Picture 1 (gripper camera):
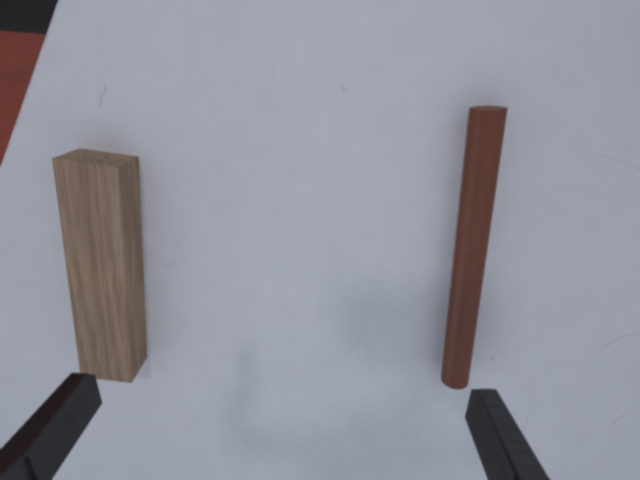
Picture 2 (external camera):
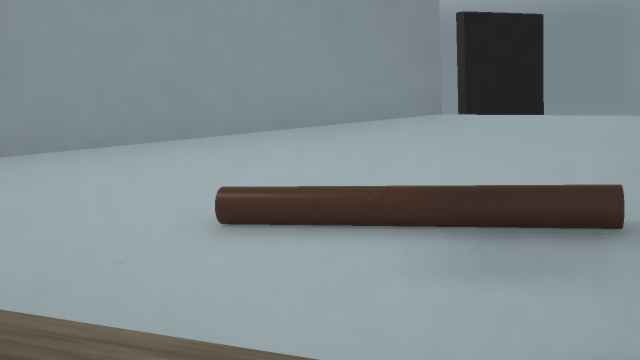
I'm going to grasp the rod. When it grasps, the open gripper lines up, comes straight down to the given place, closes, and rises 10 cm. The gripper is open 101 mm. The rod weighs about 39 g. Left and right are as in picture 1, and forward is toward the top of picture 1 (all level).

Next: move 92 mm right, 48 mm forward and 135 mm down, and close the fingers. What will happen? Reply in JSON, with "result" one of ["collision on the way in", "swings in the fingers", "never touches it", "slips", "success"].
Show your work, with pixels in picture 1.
Open fingertips: (385, 131) and (579, 137)
Their height above the table: 3 mm
Way in: clear.
The fingers overlap it by 15 mm from their tips.
Width at the pads: 18 mm
Once gripped, the pads press on it head-on.
Weight: about 39 g
Center of mass: (468, 264), 74 mm horizontally from the middle of where it's gripped
The pads can hold that.
Answer: {"result": "success"}
